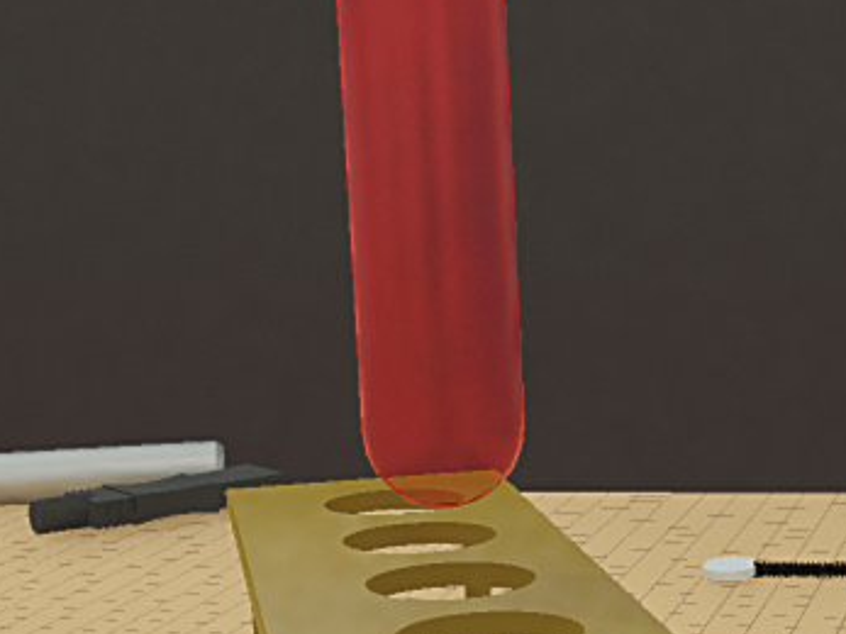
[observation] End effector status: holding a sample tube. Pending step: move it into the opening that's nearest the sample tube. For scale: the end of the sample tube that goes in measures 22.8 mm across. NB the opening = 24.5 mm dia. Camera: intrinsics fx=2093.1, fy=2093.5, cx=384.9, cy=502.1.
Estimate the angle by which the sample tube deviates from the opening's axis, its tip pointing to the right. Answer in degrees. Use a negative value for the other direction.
0
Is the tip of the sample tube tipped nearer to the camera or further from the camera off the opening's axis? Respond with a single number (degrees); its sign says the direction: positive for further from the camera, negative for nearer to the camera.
0
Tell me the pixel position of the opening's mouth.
(450, 580)
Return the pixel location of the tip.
(447, 505)
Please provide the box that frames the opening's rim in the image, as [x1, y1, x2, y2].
[365, 561, 536, 599]
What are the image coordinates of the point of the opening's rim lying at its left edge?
(365, 584)
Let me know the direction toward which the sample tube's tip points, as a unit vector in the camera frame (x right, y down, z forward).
[0.06, 0.98, 0.18]
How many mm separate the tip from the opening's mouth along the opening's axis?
11 mm
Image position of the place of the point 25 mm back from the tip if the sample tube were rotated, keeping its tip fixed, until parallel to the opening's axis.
(438, 329)
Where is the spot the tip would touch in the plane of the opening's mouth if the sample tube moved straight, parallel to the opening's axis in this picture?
(450, 579)
